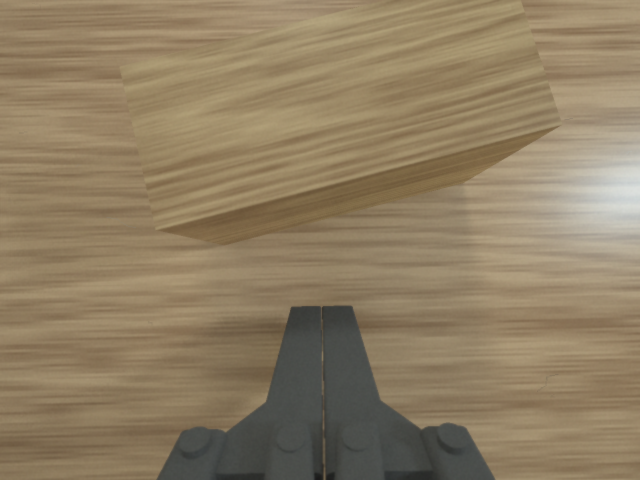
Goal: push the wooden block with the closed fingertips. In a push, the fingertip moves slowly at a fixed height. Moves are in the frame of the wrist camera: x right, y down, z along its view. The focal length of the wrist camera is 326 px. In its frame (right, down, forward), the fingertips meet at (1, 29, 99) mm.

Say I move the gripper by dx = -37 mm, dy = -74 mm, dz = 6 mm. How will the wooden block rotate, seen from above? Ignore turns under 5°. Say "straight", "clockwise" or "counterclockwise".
clockwise
